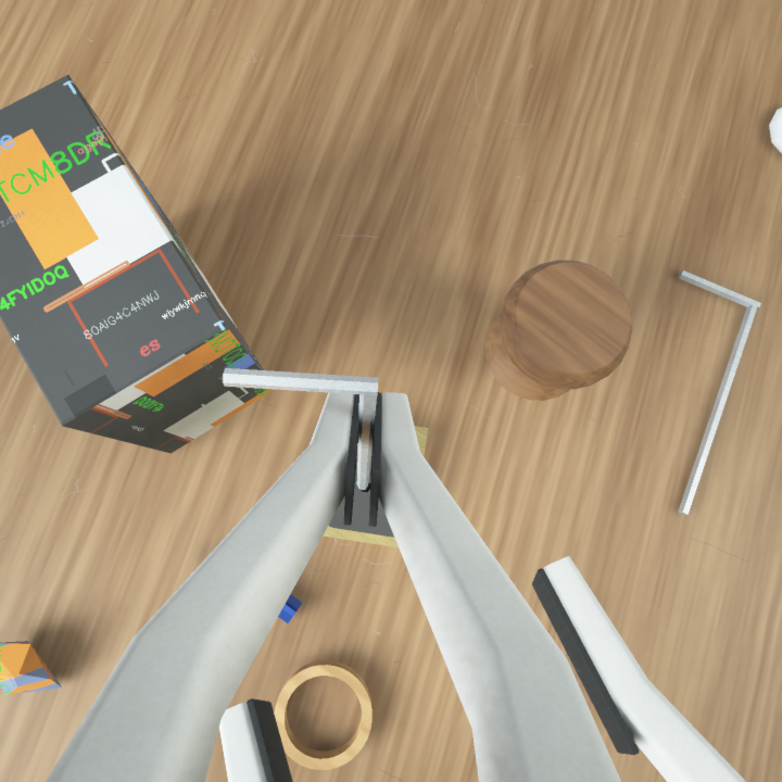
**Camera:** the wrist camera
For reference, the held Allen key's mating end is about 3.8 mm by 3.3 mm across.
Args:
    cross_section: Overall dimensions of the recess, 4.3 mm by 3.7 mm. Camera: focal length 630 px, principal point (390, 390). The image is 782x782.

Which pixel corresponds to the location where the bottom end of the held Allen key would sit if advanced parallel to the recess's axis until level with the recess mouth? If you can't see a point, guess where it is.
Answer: (362, 485)

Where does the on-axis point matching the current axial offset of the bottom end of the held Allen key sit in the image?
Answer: (365, 486)

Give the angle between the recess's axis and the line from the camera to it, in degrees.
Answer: 1.4

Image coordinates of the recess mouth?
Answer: (365, 486)

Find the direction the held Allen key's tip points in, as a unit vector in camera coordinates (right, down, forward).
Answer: [-0.06, 0.38, 0.92]

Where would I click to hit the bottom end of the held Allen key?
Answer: (362, 484)

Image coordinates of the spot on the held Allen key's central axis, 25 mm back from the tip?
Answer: (363, 464)

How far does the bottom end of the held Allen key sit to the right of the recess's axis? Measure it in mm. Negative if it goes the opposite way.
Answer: -1

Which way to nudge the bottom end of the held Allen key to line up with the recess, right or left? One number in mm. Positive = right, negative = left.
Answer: 1

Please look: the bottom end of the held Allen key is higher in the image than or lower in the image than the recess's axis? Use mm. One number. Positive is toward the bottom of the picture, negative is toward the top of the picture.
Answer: 0

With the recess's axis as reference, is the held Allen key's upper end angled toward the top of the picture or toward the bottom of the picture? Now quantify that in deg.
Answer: 12.3° up
